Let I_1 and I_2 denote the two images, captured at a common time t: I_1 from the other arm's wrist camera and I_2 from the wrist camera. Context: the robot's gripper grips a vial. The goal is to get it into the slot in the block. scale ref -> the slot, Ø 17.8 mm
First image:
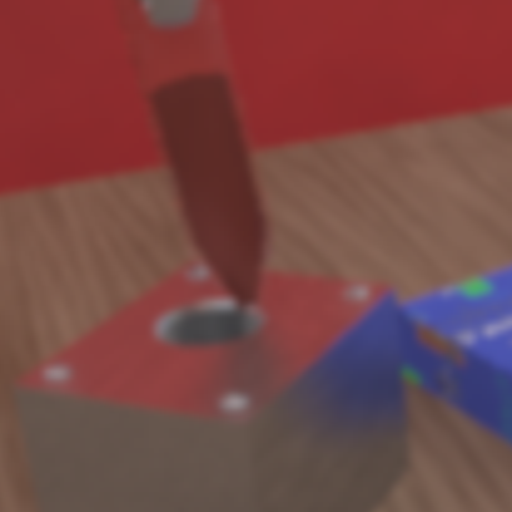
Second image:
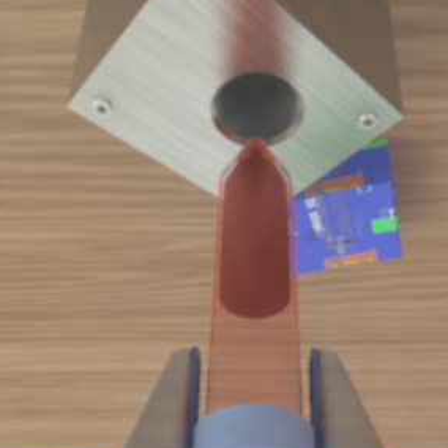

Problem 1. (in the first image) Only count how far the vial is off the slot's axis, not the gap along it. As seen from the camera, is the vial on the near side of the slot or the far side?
far

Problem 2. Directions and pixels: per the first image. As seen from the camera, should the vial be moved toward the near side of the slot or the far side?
near

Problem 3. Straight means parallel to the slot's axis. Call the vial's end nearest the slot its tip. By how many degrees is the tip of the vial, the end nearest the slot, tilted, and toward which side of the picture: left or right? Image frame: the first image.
7.3° to the right

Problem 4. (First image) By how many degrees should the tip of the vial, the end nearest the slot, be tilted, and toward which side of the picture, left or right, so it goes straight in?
7.3° to the left

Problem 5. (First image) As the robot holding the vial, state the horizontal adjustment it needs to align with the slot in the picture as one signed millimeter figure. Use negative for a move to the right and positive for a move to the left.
+8 mm

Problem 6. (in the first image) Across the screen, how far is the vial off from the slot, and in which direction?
8 mm to the right
